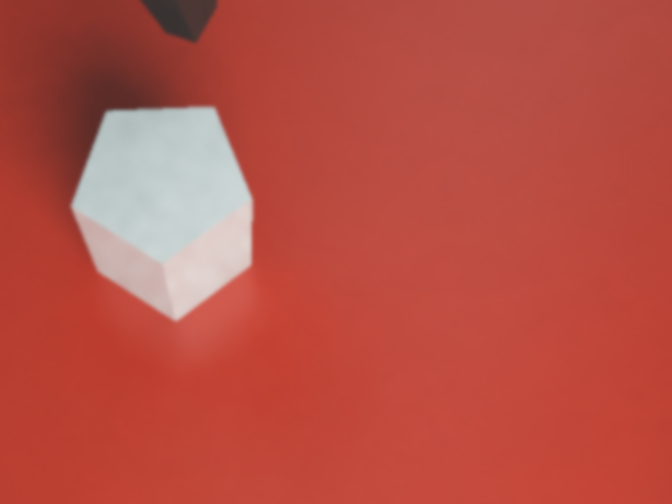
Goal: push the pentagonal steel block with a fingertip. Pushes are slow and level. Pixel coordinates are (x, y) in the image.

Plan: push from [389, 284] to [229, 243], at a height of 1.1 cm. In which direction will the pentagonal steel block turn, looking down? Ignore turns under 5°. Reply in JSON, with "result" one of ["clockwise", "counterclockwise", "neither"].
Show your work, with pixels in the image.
In the image, it goes mostly left.
The center of mass is at [168, 213]. Projected to the push's height, it's at [171, 228].
The push's line passes through the center of mass.
Pushing left, through the center of mass, slides it with almost no turn.
Answer: {"result": "neither"}
